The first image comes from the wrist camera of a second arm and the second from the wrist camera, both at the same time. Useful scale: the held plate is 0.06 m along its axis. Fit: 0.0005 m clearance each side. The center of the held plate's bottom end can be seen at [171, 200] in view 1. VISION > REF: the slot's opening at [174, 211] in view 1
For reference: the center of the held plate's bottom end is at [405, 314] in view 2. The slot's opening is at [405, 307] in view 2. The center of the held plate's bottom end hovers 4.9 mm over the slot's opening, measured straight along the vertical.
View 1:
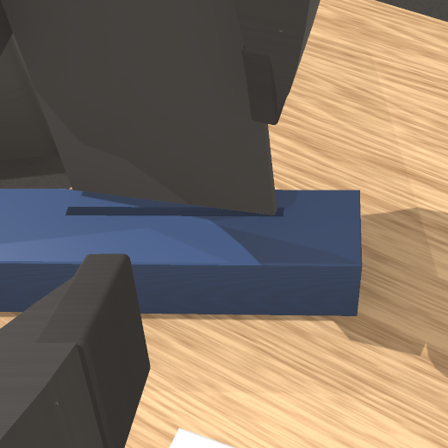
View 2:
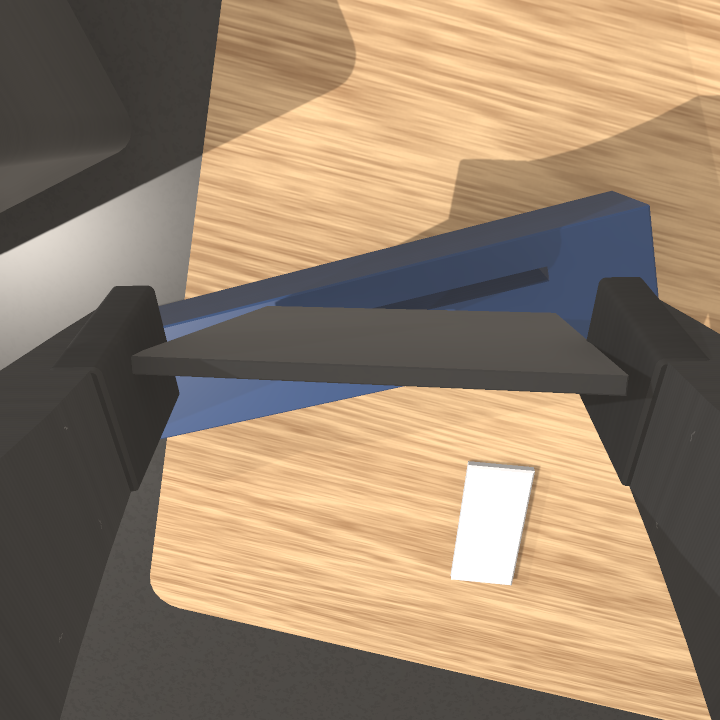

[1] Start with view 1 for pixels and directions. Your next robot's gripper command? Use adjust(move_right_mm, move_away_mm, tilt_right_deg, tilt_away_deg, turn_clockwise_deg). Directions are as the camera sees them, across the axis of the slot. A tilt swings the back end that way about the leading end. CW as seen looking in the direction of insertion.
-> adjust(0.0, 0.1, -1, -12, -14)
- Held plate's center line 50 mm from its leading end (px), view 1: [126, 20]
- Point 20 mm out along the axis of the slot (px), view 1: [160, 160]
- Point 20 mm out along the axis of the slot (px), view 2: [405, 337]
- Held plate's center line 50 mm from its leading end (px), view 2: [372, 359]
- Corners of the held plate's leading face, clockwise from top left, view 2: [268, 305], [554, 312], [553, 324], [268, 316]
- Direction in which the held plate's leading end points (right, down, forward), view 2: [0.16, -0.20, 0.97]
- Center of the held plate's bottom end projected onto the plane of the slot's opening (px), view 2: [405, 308]
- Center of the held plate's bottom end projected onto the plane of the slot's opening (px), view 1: [174, 211]
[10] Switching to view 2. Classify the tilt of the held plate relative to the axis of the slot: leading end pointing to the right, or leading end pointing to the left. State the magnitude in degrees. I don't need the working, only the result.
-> Right, 5 degrees
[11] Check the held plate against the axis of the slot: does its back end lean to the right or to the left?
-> Left
